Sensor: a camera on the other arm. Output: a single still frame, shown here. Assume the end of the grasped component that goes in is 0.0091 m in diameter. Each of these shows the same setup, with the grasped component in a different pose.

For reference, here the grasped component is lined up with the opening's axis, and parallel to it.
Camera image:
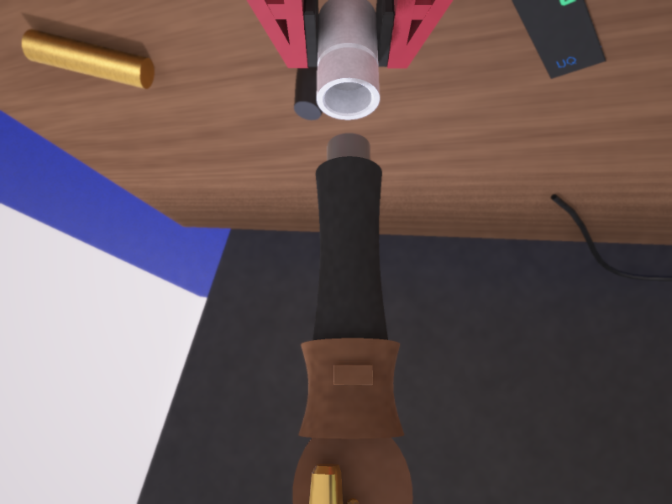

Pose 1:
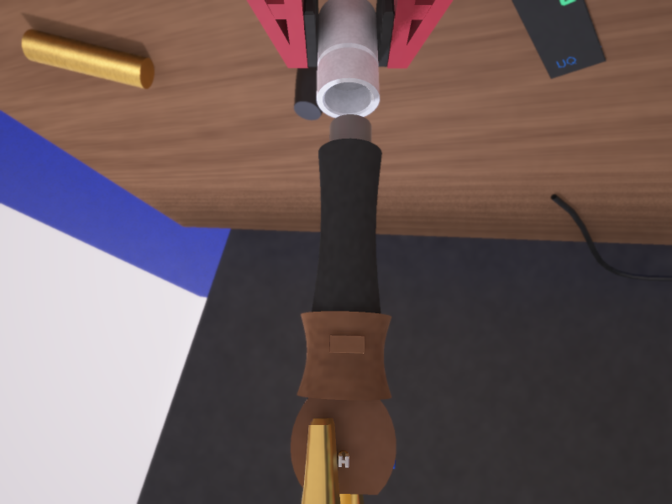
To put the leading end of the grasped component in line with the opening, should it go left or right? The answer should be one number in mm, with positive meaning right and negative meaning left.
-0.5
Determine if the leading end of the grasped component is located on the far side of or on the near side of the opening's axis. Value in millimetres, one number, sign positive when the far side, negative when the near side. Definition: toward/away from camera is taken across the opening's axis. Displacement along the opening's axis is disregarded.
1.5
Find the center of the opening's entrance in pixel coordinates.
(348, 100)
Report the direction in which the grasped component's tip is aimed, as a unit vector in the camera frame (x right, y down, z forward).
[0.03, -0.97, 0.24]
